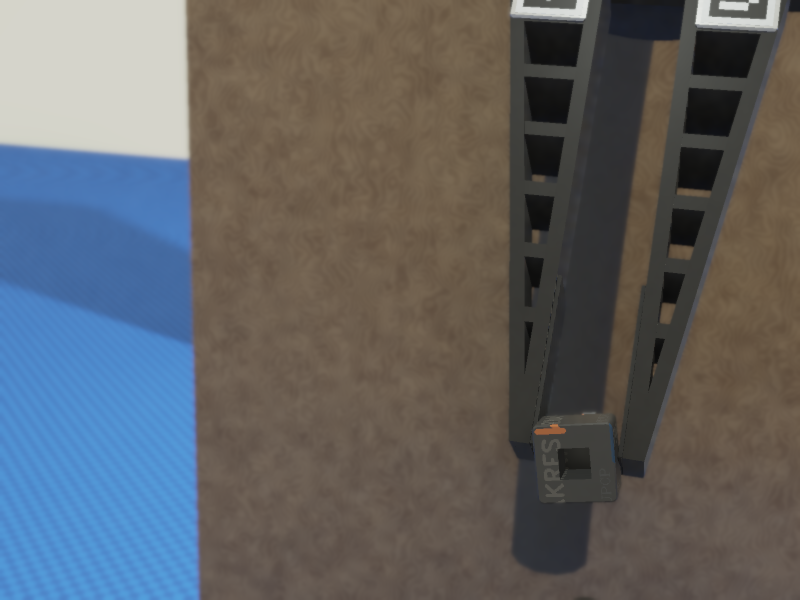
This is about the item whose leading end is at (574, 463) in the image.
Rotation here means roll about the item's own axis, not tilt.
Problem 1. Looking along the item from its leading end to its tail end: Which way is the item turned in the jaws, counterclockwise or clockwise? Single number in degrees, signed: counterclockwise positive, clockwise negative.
11.2

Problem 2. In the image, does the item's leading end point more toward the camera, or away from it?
Toward

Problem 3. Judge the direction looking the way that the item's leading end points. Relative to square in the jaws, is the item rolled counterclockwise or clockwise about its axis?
Clockwise
